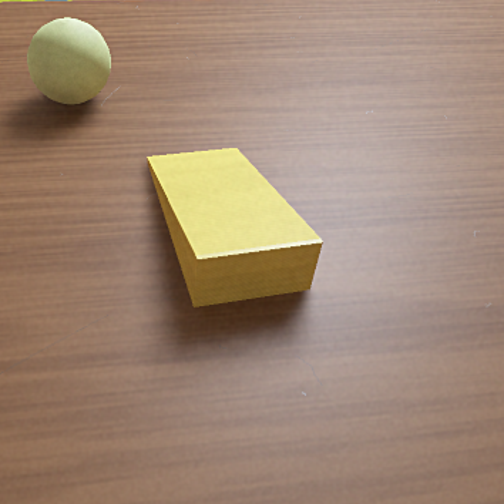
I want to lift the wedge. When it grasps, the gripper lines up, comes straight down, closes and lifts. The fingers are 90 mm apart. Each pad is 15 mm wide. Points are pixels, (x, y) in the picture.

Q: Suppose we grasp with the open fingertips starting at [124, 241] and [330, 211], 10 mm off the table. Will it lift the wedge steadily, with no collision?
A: Yes
